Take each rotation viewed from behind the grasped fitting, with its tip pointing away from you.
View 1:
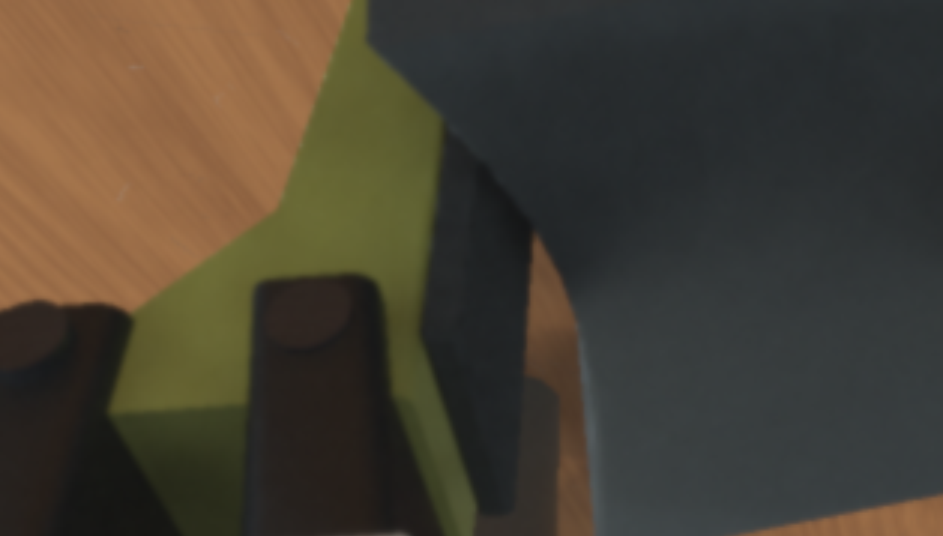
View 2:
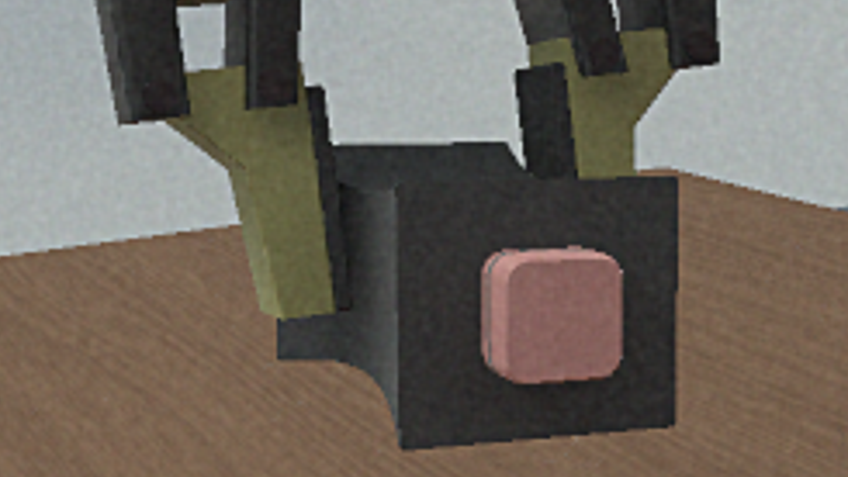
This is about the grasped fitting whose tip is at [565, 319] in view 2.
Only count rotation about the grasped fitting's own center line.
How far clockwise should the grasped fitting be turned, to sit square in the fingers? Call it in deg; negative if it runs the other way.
5
